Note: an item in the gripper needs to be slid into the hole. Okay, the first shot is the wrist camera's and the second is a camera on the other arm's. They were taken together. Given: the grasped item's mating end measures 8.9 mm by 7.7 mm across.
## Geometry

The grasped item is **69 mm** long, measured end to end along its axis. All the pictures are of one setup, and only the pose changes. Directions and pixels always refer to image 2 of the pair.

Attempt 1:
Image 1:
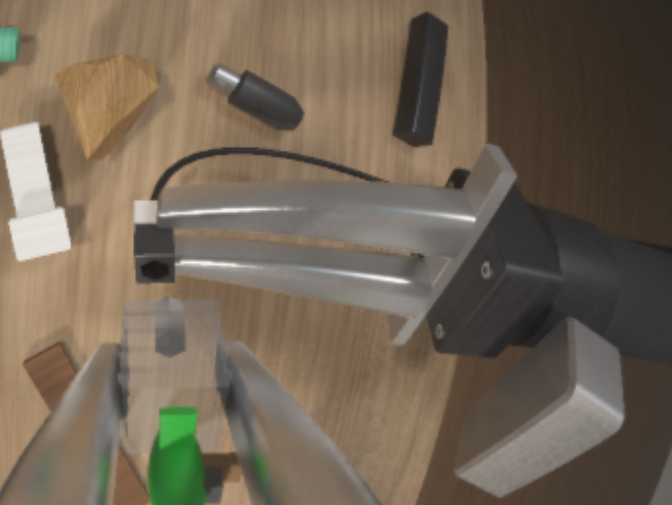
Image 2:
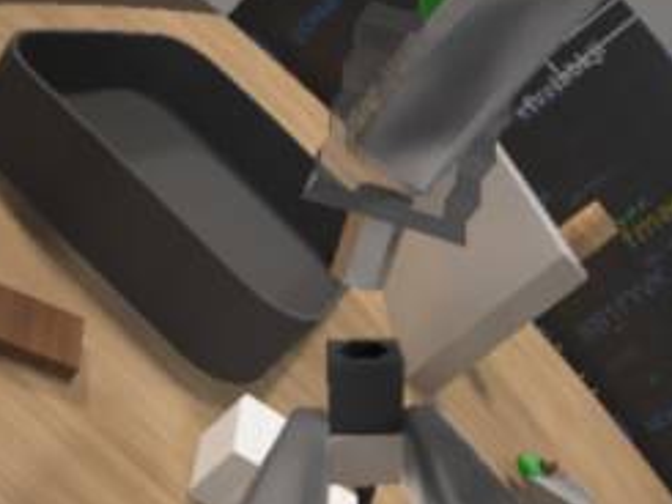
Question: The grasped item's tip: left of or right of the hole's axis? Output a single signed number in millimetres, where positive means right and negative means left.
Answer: -1.0
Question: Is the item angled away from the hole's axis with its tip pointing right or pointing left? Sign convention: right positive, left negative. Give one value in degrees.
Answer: -18
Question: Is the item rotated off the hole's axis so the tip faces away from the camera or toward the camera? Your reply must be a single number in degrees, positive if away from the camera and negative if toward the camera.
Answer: -1
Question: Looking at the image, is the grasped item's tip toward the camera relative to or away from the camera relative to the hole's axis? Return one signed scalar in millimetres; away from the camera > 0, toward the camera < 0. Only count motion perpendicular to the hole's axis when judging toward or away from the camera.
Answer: -3.5
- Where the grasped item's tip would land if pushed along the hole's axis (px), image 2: (358, 357)

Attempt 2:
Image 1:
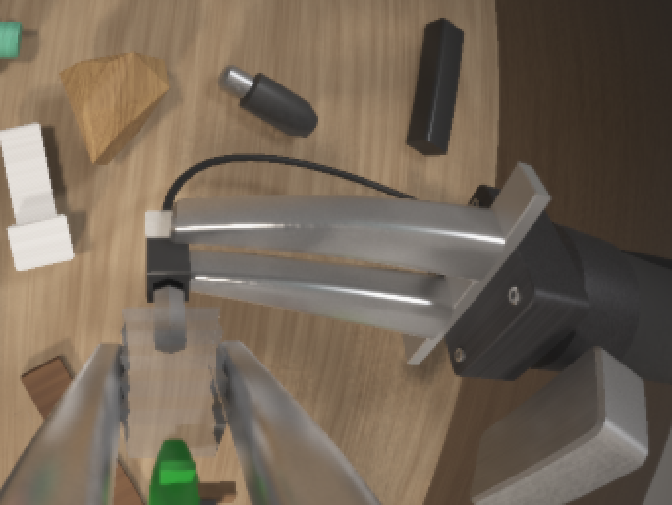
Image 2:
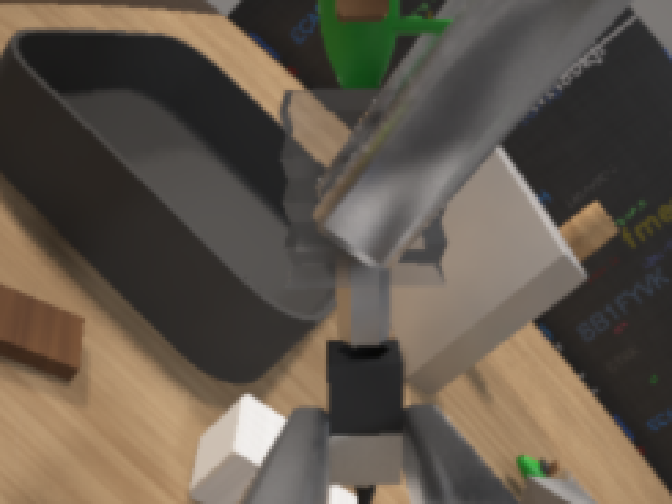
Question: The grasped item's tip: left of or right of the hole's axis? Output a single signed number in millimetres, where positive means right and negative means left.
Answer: 0.0
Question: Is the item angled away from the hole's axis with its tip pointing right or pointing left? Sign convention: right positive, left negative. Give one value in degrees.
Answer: 0
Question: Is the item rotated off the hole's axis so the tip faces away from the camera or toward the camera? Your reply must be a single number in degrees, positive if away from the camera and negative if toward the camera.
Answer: 0
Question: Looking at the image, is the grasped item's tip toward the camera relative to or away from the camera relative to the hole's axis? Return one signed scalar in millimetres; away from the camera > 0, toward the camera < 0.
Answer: 0.0
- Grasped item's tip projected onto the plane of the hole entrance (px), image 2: (364, 349)

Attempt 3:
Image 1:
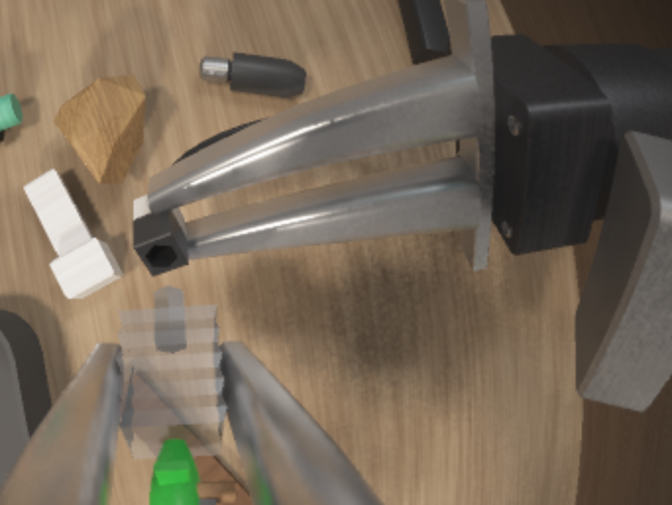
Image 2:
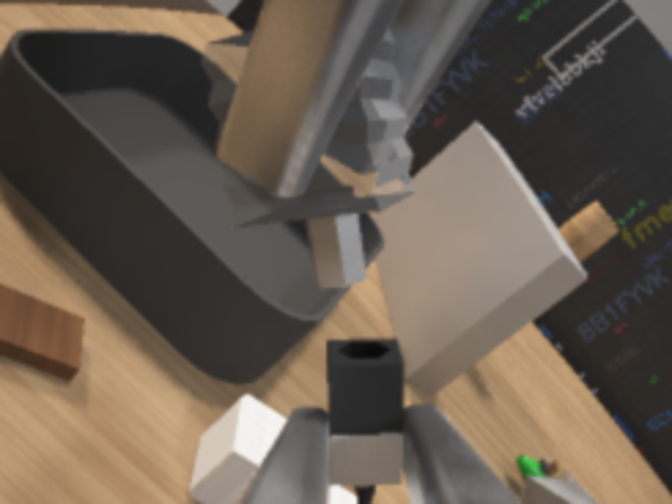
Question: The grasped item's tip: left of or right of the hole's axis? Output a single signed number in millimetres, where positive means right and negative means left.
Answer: -3.7
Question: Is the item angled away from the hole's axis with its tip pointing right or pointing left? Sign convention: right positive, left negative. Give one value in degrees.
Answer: 7
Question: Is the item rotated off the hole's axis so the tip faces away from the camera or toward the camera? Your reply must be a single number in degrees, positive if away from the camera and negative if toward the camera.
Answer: -3
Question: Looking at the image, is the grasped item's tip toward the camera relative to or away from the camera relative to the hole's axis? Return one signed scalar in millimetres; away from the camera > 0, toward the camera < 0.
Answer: -0.2
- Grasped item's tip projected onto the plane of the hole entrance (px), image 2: (342, 350)

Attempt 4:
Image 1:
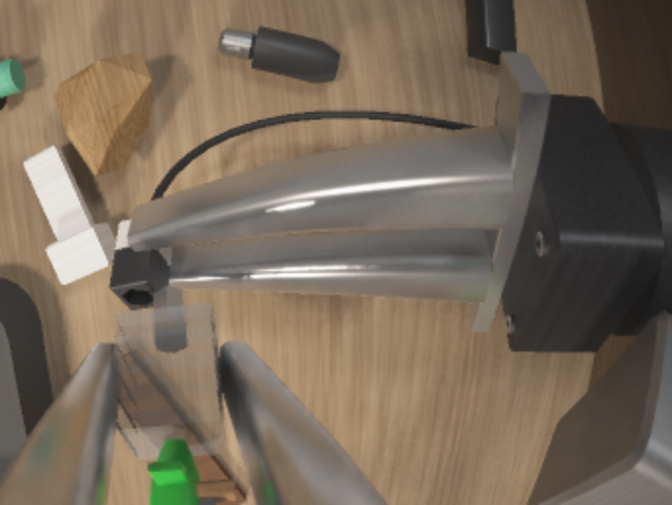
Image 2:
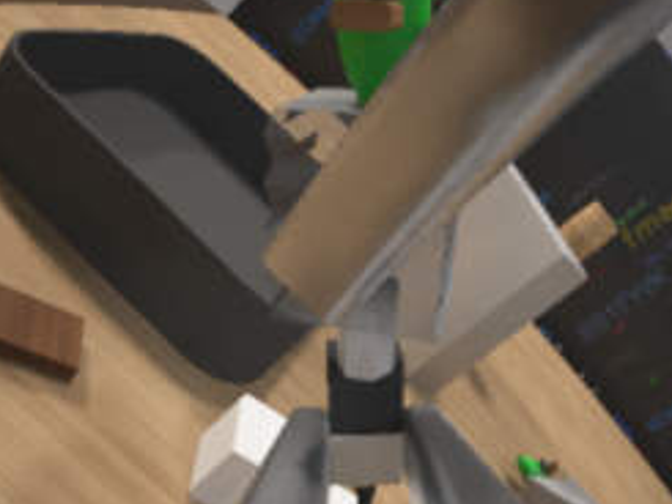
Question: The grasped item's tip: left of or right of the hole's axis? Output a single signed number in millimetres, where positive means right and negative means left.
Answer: 0.0
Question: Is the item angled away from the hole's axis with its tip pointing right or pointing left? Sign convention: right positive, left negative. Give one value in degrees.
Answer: -3
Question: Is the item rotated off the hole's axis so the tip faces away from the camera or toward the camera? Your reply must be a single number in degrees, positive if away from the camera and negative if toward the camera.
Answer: 8
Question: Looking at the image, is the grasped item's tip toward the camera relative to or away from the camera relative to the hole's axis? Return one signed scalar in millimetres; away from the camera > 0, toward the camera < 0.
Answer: -9.2
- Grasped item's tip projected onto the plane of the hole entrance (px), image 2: (364, 371)
